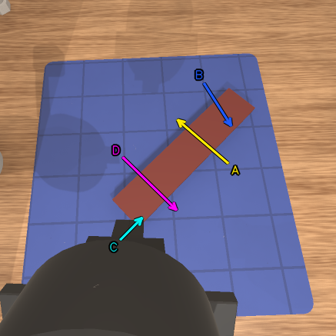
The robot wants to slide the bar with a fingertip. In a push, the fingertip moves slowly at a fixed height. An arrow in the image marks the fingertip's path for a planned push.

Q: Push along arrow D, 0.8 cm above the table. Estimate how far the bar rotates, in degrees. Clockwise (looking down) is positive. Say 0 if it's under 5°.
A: -31
